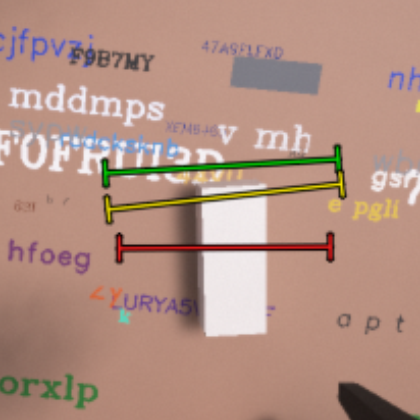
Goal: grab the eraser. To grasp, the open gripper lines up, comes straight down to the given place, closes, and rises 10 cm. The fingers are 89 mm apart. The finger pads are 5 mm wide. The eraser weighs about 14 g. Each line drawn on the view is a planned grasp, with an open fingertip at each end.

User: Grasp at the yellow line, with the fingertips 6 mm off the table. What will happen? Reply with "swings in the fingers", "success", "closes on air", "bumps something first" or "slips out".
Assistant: success
